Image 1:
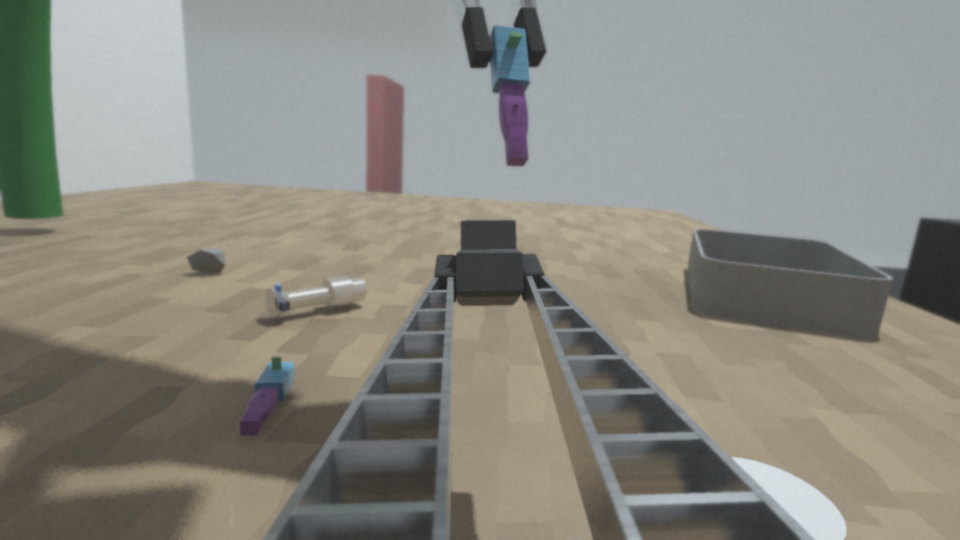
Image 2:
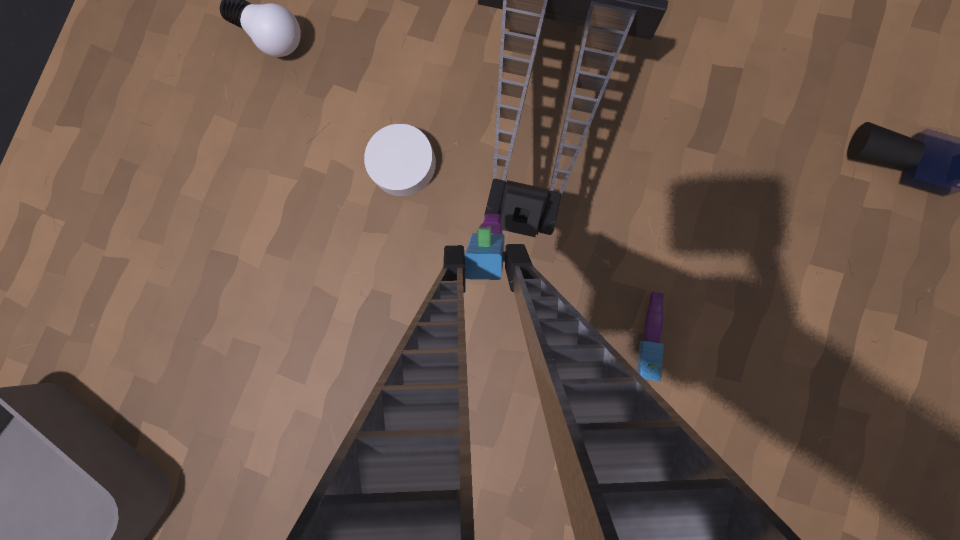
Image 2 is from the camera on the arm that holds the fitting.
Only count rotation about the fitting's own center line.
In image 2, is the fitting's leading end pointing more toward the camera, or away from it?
Away
